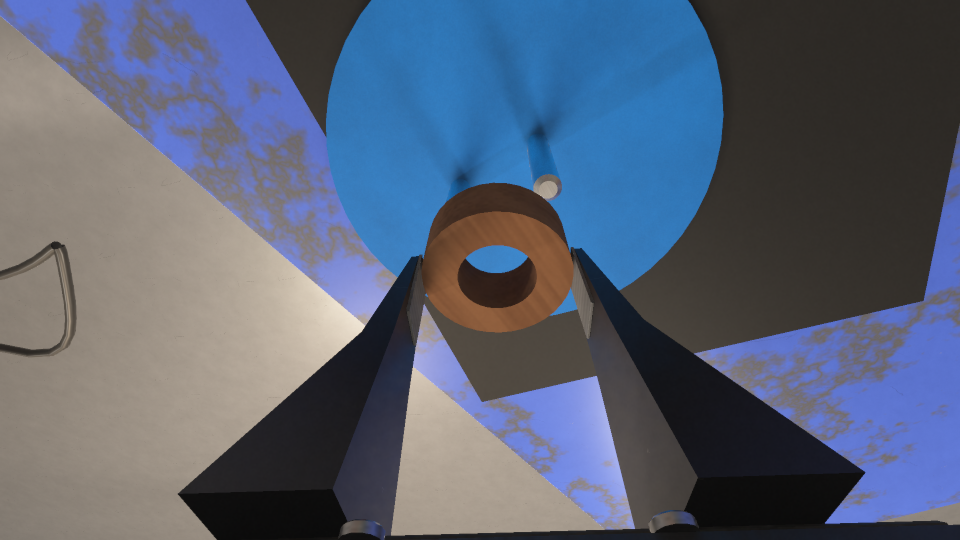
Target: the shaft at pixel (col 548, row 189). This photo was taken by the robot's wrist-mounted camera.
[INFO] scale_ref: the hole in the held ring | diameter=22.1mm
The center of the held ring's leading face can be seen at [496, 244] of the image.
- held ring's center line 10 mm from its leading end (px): [496, 263]
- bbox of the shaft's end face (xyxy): [538, 181, 557, 198]
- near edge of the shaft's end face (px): [547, 181]
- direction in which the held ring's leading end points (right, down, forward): [0.02, -0.60, 0.80]
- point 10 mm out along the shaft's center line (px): [550, 199]
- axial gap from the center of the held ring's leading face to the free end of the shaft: 41.6 mm
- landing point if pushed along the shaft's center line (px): [498, 193]
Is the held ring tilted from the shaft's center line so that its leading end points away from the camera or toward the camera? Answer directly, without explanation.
toward
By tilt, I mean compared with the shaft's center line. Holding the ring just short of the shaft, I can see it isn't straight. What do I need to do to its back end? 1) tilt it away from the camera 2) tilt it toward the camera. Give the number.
2
